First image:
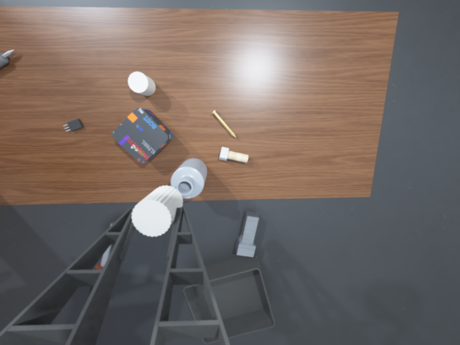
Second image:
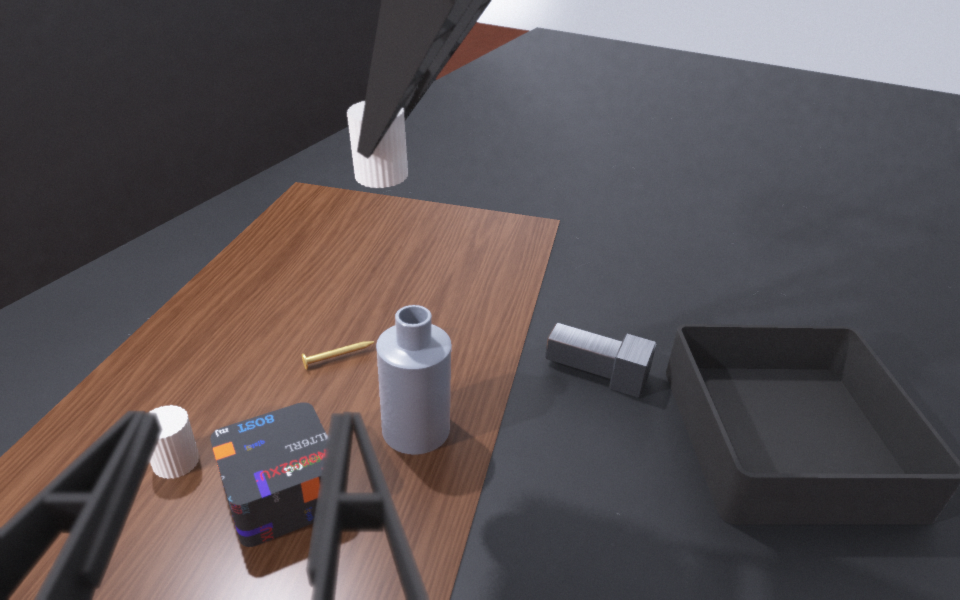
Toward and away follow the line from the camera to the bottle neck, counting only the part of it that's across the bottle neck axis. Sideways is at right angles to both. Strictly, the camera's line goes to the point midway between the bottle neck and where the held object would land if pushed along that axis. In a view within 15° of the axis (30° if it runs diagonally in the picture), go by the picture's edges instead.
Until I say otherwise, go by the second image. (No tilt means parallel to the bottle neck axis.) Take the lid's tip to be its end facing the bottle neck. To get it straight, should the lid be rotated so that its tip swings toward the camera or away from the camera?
Toward the camera
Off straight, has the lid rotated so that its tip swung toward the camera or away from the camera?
Away from the camera
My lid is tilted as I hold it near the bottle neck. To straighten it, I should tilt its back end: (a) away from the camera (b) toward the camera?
a
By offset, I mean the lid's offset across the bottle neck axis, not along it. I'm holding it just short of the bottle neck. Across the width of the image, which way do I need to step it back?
To the right.
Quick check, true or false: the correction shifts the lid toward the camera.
True
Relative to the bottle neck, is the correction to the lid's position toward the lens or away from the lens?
Toward the lens
